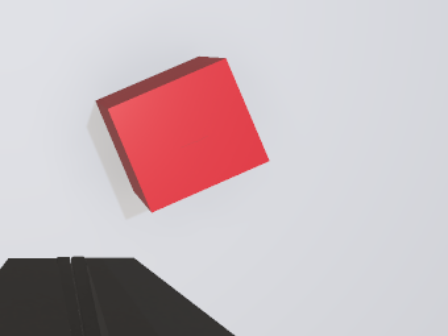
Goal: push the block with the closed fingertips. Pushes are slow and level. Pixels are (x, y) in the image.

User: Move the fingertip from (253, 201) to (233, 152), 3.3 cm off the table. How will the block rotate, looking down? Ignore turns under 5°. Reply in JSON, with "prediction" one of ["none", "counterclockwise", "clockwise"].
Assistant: {"prediction": "counterclockwise"}
